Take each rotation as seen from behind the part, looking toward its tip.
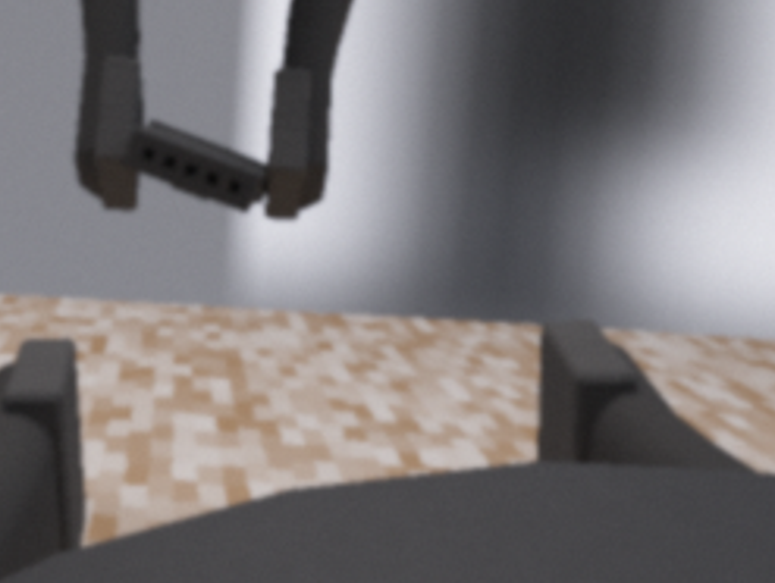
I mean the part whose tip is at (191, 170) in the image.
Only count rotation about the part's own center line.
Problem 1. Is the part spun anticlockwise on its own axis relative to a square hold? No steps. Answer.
yes
